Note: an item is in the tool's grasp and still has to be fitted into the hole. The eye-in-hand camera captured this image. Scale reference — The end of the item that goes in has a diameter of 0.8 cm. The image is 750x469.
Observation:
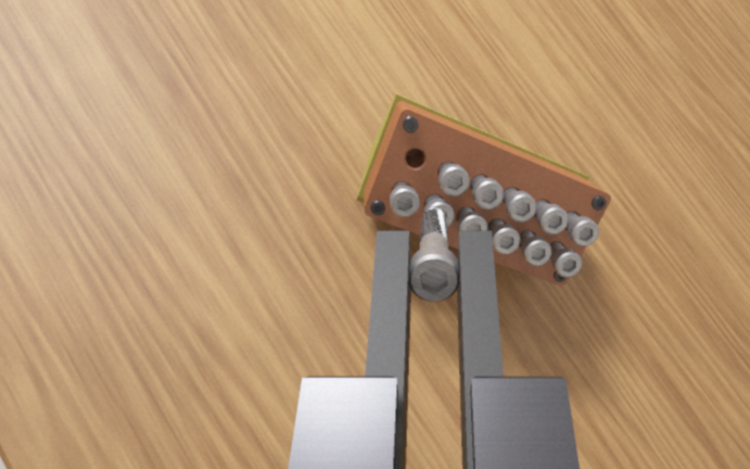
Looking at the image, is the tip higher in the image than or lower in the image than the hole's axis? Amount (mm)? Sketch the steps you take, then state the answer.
Tip at [434, 219], hole at [415, 158]
Gap along the axis ≈ 75.7 mm
Pushed straight in, it lands at [414, 168]
Its miss has a component of 10.0 px toward the bottom of the picture
Scale that way ≈ 2.26 px/mm
Offset = 10.0 / 2.26 = 4.4 mm
Answer: lower, 4.4 mm
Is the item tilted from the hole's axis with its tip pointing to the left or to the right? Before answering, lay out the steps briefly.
Tip at [434, 219]
30 mm back along its center line: [434, 251]
If it were straight, that would be at [446, 252]
The difference has a component of 12.7 px to the left
At about 3.71 px/mm, that's 12.7 / 3.71 = 3.4 mm
Its rear end leans asin(3.4 / 30) = 7° that way, so its tip points to the right
Answer: right
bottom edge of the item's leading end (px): [434, 230]
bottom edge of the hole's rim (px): [415, 168]
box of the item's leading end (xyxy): [422, 207, 446, 230]
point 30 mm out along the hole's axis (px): [421, 173]
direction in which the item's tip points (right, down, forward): [0.00, -0.38, 0.92]
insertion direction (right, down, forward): [-0.11, -0.38, 0.92]
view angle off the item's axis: 17°
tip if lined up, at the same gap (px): [435, 205]
